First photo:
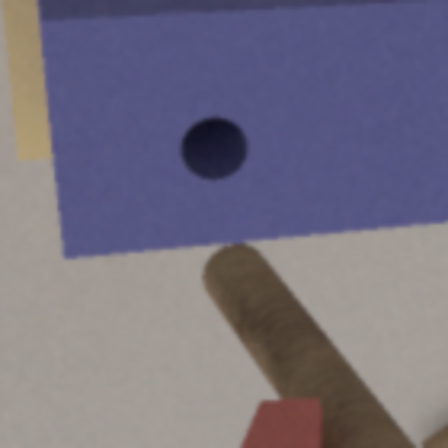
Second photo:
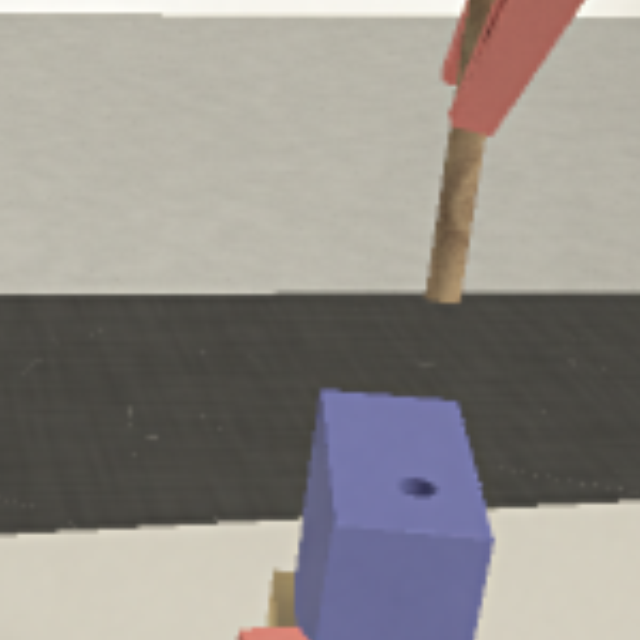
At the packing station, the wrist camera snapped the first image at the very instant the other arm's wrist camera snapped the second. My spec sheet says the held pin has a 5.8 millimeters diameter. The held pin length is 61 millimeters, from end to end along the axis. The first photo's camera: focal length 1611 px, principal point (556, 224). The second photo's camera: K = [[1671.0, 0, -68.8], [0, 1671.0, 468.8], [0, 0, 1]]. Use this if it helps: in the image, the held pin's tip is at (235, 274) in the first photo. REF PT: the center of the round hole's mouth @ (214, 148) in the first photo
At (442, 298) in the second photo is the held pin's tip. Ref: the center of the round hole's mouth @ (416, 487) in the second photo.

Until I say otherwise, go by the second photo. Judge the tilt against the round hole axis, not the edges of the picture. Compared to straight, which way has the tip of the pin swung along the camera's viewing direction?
Toward the camera

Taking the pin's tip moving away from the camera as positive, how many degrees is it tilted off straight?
-8°

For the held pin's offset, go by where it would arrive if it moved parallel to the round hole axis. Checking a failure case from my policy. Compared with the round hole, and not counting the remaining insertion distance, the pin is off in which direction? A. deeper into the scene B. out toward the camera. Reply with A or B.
B

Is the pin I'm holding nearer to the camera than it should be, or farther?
It's nearer than it should be.

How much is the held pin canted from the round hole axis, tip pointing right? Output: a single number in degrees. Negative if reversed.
1

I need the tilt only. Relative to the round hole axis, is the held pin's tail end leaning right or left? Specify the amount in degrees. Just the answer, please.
left, 1°
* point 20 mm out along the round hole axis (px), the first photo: (240, 216)
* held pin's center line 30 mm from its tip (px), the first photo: (353, 433)
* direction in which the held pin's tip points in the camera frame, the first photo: [-0.45, -0.36, 0.82]
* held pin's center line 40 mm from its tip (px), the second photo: (479, 53)
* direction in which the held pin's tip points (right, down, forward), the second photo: [-0.05, 0.94, 0.33]
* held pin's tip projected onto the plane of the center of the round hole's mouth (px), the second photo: (409, 493)
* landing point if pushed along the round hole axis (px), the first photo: (188, 137)

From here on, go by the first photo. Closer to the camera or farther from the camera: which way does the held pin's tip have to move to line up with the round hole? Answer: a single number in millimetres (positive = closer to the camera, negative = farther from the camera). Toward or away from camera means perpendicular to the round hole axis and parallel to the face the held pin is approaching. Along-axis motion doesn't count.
-2.2

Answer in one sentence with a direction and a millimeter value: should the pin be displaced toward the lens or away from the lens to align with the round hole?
It should be displaced 2.2 mm away from the lens.
